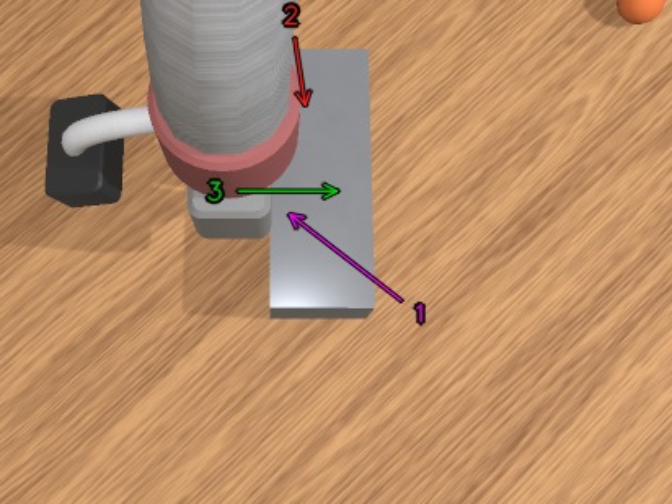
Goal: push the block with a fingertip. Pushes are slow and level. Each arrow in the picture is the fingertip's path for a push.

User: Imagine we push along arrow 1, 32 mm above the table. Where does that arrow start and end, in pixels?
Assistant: From (401, 300) to (290, 214)

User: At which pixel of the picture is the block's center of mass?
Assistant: (318, 185)

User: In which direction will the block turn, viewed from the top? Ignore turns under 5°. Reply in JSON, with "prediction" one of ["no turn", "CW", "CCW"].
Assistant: {"prediction": "CW"}
